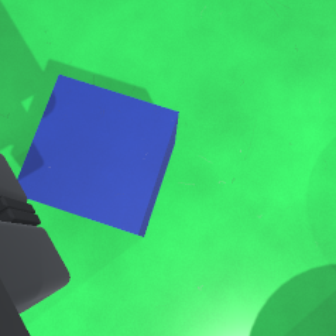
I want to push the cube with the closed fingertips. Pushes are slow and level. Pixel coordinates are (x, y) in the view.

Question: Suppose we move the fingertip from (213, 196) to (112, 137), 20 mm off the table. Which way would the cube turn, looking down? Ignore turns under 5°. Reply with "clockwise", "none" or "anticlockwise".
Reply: anticlockwise
